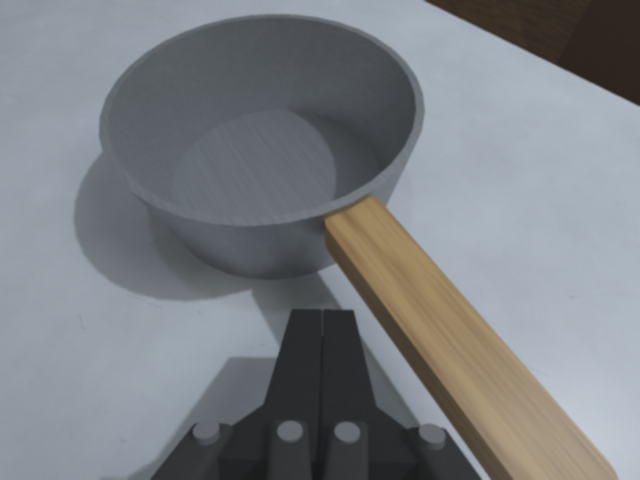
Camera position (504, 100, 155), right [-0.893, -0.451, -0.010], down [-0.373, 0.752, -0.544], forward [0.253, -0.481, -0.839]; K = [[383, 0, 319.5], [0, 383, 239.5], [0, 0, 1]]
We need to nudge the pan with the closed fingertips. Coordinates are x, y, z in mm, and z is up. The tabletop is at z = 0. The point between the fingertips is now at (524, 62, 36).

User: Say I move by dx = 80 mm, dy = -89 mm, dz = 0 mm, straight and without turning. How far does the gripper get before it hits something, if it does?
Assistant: About 24 mm

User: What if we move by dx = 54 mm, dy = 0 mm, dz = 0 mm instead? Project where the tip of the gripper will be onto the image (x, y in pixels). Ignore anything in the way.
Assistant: (186, 265)

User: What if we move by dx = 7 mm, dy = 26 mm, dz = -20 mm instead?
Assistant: (267, 410)
